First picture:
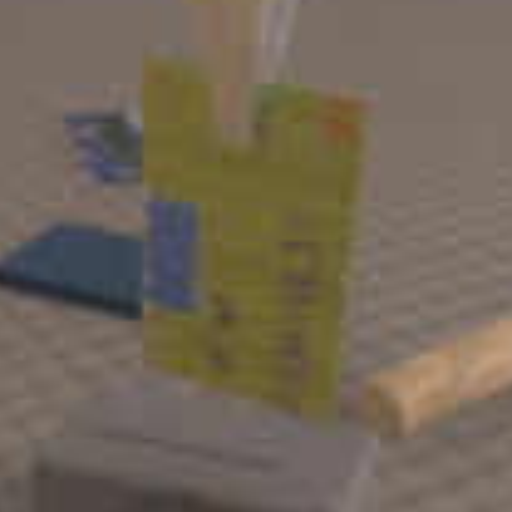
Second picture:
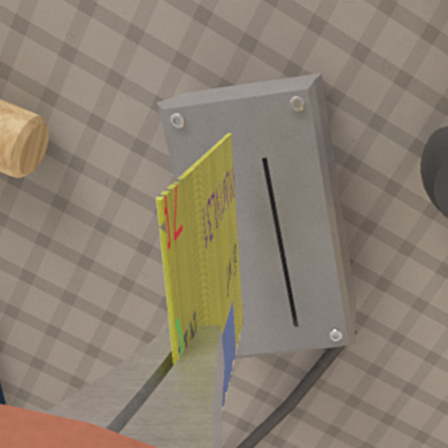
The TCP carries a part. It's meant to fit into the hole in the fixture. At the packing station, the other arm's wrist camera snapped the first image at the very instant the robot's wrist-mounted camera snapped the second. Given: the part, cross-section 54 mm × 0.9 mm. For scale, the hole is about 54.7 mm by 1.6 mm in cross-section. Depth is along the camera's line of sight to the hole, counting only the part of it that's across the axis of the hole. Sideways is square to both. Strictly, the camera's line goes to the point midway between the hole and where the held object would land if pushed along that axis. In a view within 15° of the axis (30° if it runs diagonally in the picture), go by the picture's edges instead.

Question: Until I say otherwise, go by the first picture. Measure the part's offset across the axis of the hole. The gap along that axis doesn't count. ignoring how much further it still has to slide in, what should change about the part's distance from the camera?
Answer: make it closer
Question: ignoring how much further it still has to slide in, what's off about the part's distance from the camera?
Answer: it's too far
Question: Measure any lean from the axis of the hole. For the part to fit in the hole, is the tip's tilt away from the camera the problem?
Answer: Yes
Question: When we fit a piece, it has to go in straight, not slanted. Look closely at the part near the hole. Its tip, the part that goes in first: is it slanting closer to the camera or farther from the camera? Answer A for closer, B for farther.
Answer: B
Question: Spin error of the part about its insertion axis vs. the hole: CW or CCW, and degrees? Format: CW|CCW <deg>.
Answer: CW 8
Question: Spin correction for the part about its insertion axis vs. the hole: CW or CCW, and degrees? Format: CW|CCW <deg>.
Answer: CCW 8
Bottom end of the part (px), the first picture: (235, 394)
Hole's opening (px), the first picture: (186, 448)
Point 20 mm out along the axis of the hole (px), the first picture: (187, 383)
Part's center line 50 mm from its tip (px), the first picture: (244, 224)
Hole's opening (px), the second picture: (281, 246)
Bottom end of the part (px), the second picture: (236, 231)
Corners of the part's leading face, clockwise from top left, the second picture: (228, 138), (231, 138), (243, 316), (240, 317)
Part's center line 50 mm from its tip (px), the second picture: (211, 293)
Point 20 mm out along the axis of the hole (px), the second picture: (272, 269)
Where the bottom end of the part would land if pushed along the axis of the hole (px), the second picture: (244, 218)
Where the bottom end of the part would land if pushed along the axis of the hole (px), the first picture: (233, 438)
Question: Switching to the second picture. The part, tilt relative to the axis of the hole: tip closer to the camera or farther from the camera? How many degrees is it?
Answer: Farther, 5°
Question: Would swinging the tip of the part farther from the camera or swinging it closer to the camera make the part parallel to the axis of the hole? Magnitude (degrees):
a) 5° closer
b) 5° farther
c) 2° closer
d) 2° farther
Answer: a
